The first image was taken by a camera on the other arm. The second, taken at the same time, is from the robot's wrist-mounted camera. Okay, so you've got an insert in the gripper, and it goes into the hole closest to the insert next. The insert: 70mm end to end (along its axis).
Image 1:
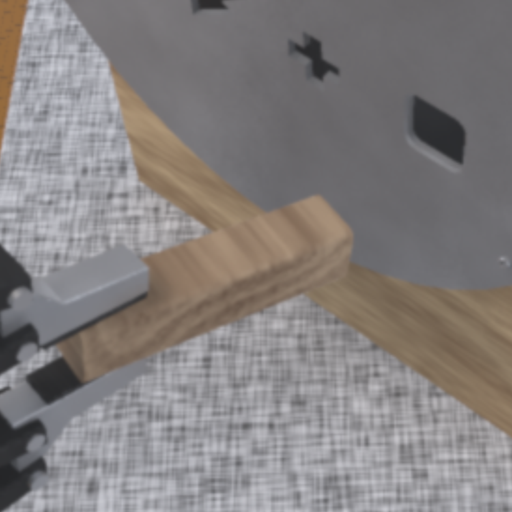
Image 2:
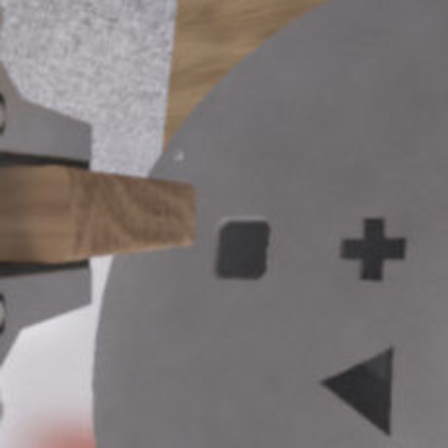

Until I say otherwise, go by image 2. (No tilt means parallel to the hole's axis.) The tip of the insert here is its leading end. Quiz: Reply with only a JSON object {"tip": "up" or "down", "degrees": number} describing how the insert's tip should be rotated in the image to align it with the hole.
{"tip": "down", "degrees": 7}
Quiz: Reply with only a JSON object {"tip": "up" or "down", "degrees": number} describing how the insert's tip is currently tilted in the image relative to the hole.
{"tip": "up", "degrees": 7}
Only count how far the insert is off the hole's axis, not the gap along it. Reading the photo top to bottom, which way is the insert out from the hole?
Toward the top
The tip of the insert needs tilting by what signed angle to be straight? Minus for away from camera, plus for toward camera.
+18°
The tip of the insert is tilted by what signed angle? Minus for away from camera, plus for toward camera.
-18°
